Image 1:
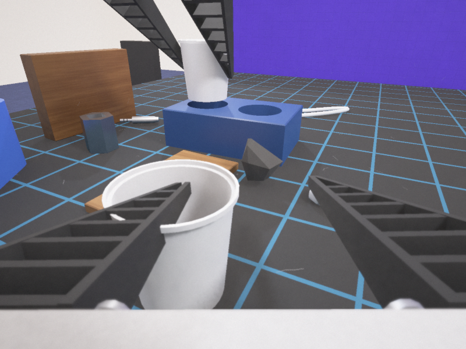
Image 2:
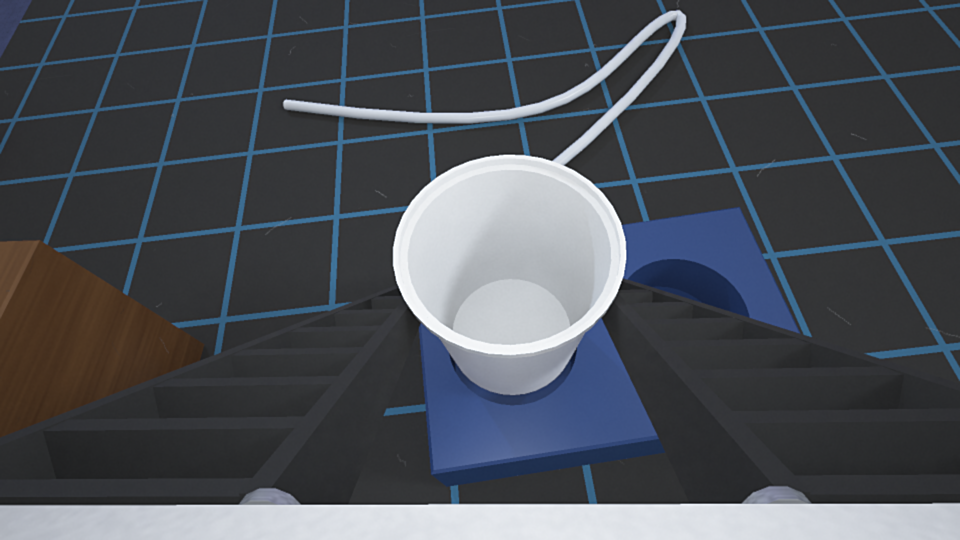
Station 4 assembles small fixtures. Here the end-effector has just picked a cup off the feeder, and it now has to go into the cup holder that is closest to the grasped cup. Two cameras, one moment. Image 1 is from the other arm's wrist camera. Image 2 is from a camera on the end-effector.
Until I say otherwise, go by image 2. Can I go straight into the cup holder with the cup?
Yes. It's lined up and straight, so guide it straight in.
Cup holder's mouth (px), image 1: (207, 103)
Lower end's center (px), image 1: (207, 97)
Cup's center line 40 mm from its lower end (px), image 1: (205, 50)
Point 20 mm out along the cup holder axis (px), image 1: (207, 81)
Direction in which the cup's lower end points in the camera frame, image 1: [-0.01, 0.89, 0.46]
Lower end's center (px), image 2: (511, 332)
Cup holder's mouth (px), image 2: (512, 340)
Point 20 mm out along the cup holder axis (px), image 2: (511, 313)
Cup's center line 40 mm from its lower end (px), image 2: (508, 264)
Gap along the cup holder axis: 5.6 mm
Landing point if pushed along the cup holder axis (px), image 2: (511, 339)
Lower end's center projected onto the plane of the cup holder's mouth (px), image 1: (207, 103)
